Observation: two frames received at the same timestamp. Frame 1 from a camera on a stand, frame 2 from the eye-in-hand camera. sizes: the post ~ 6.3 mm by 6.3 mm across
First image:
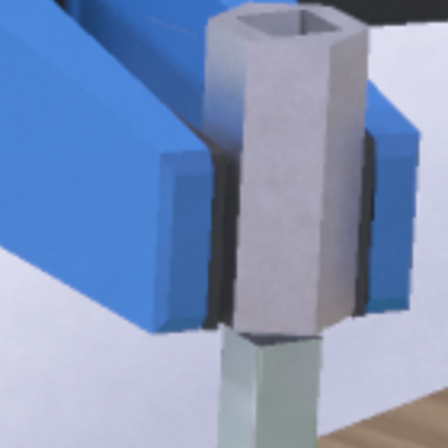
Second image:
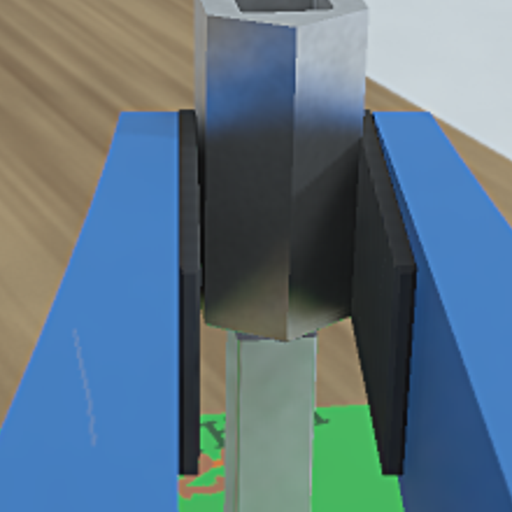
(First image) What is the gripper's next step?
It's lined up and straight, so guide it straight on.
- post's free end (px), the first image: (272, 330)
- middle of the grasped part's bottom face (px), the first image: (273, 312)
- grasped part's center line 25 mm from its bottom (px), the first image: (288, 24)
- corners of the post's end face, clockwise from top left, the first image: (220, 323), (286, 313), (324, 337), (258, 347)
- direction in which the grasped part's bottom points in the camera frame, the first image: [-0.04, 0.96, 0.28]
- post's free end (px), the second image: (271, 318)
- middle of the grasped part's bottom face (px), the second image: (271, 301)
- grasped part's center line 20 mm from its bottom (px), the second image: (278, 63)
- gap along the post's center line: 2 mm
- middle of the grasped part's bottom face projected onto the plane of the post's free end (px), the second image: (271, 318)
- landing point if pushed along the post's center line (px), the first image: (272, 330)
